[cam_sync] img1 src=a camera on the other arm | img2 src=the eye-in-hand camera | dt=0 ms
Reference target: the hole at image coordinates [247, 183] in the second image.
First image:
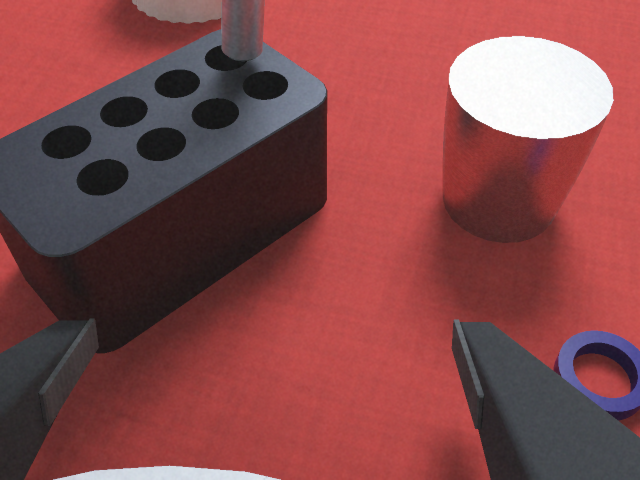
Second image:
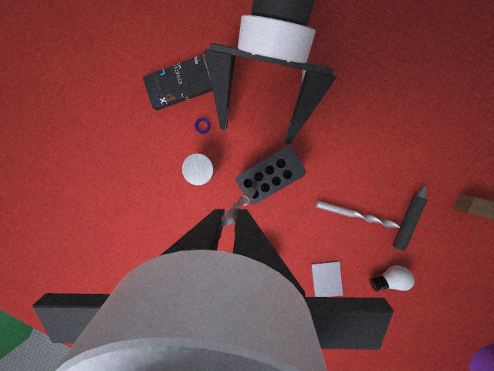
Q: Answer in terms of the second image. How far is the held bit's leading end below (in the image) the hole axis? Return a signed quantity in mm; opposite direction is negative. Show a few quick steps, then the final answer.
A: Leading end at [251, 191], hole at [247, 183]
Gap along the axis ≈ 3.8 mm
Pushed straight in, it lands at [251, 190]
Its miss has a component of 7.6 px down in the image
Scale that way ≈ 0.8 px/mm
Offset = 7.6 / 0.8 = 9.5 mm
Answer: 9.5

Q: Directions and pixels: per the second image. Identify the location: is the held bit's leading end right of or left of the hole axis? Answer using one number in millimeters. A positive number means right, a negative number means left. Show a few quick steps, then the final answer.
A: Leading end at [251, 191], hole at [247, 183]
Gap along the axis ≈ 3.8 mm
Pushed straight in, it lands at [251, 190]
Its miss has a component of 3.5 px right
Scale that way ≈ 0.8 px/mm
Offset = 3.5 / 0.8 = 4.4 mm
Answer: 4.4

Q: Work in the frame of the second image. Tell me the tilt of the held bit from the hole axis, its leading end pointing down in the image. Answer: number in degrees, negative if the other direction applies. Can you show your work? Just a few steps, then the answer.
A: Leading end at [251, 191]
50 mm back along its center line: [244, 200]
If it were straight, that would be at [250, 198]
The difference has a component of 2.5 px down in the image
At about 1.0 px/mm, that's 2.5 / 1.0 = 2.5 mm
Its rear end leans asin(2.5 / 50) = 3° that way, so its leading end points up in the image
Answer: -3
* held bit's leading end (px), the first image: [241, 52]
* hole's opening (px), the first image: [265, 85]
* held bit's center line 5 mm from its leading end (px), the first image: [242, 34]
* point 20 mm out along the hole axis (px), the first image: [259, 14]
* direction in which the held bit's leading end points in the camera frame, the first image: [-0.10, 0.69, 0.72]
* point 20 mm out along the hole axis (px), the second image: [247, 184]
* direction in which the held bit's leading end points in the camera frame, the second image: [0.18, -0.16, 0.97]
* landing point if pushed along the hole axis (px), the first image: [243, 64]
